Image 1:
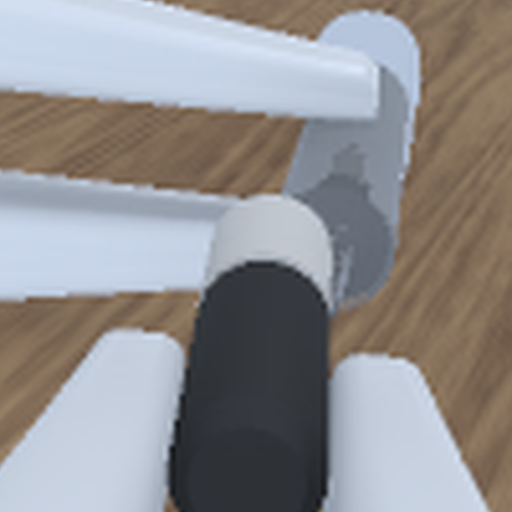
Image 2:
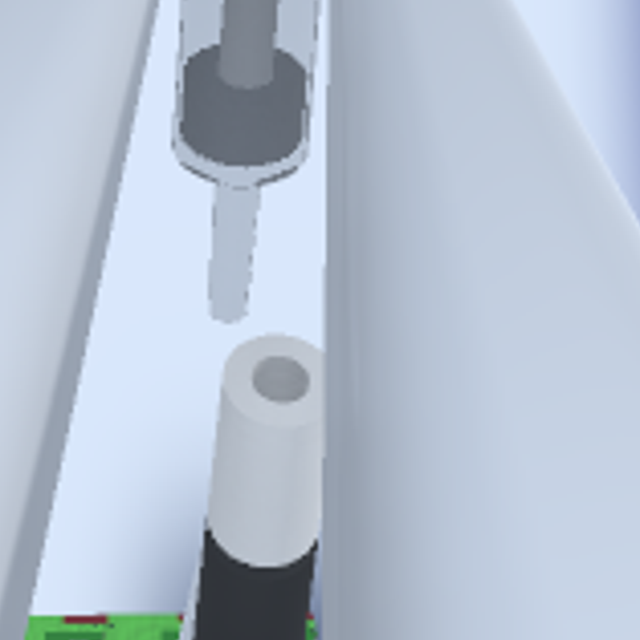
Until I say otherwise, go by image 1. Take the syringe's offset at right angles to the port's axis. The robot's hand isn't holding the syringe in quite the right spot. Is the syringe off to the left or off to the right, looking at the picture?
It's off to the right.

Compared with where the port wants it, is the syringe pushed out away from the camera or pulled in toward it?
Pushed out

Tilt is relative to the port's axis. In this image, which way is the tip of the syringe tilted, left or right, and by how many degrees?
Left, 4 degrees

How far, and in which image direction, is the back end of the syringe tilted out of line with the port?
4° to the right

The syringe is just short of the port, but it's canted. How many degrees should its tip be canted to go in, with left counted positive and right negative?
-4°

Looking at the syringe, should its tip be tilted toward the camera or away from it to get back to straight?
away
